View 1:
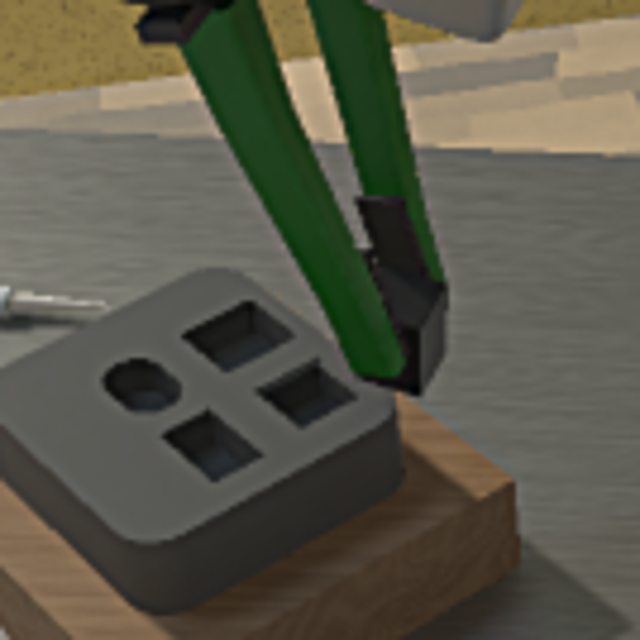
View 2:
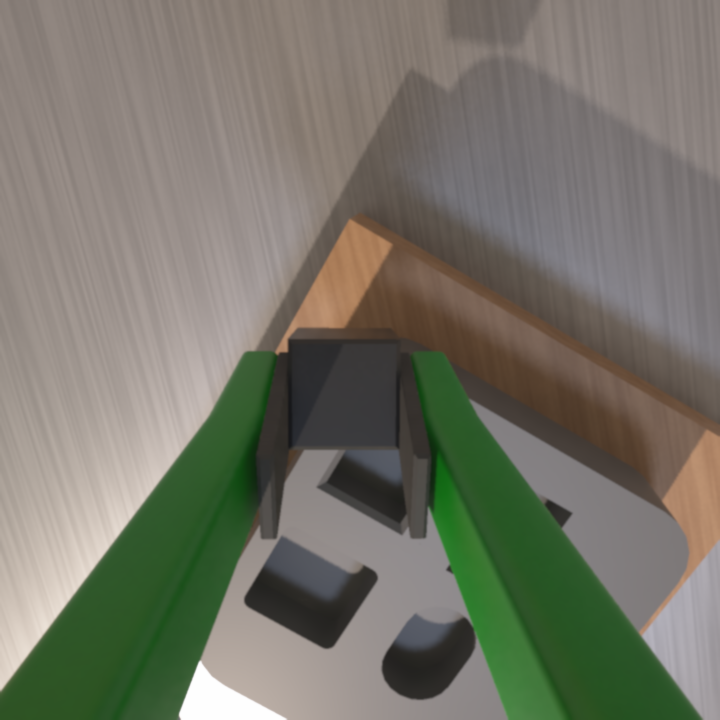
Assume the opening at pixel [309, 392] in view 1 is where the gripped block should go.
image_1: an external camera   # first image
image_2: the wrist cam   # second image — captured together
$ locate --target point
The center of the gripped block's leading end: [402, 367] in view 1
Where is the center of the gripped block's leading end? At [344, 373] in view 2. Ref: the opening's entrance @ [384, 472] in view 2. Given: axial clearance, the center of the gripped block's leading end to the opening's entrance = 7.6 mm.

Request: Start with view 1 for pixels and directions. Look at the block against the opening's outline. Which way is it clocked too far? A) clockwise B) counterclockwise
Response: B
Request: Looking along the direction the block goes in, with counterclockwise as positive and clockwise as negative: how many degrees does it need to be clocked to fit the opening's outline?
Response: -30°
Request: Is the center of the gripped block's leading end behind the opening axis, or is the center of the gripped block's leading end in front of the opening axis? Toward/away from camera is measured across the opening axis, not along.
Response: In front
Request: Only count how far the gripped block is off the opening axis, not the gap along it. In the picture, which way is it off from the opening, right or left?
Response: right
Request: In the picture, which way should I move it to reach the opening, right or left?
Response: left
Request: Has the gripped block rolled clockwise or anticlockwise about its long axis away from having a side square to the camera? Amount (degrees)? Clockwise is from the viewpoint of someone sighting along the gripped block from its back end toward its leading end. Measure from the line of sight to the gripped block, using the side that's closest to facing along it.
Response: Clockwise, 23 deg
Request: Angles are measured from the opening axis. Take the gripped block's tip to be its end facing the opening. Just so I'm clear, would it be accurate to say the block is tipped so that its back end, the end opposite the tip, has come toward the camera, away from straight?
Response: Yes
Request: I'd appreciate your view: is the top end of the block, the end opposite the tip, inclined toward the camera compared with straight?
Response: Yes
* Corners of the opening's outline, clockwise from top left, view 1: [259, 391], [317, 360], [359, 392], [301, 424]
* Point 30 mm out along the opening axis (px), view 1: [296, 297]
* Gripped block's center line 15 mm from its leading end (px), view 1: [401, 324]
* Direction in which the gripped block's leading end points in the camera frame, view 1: [0.02, 0.77, 0.64]
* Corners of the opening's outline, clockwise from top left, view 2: [368, 414], [445, 458], [399, 527], [325, 485]
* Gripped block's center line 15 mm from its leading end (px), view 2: [344, 385]
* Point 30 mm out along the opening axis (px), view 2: [375, 543]
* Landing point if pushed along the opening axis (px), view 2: [348, 363]
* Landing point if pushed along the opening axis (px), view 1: [404, 390]
